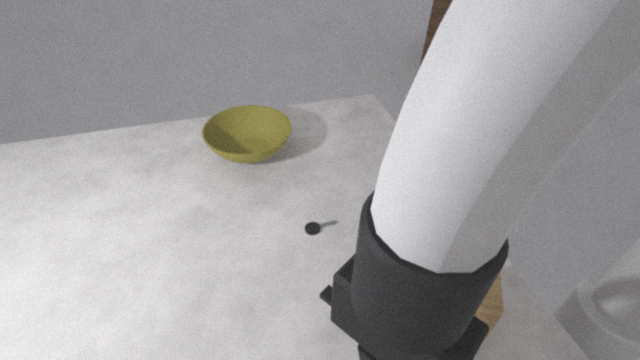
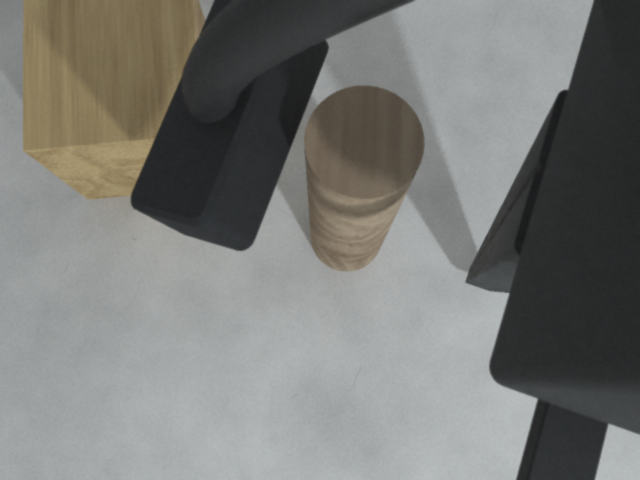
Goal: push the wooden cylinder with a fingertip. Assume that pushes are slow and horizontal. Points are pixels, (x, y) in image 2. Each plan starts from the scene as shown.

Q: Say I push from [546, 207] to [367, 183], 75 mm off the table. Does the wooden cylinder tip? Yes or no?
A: Yes

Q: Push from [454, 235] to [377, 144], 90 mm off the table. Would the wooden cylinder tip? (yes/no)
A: yes
